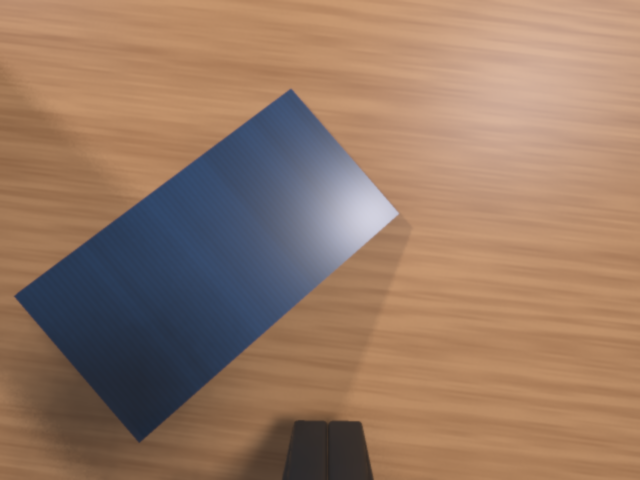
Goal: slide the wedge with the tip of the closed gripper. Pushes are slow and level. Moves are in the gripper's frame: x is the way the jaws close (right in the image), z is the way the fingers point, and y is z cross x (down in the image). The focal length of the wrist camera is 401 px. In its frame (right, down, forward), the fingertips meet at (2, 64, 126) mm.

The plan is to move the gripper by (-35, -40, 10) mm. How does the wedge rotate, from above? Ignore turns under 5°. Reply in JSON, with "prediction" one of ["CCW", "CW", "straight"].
{"prediction": "straight"}

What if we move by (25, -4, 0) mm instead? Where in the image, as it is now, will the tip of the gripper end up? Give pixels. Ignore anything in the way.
(408, 435)

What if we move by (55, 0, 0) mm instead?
(503, 447)
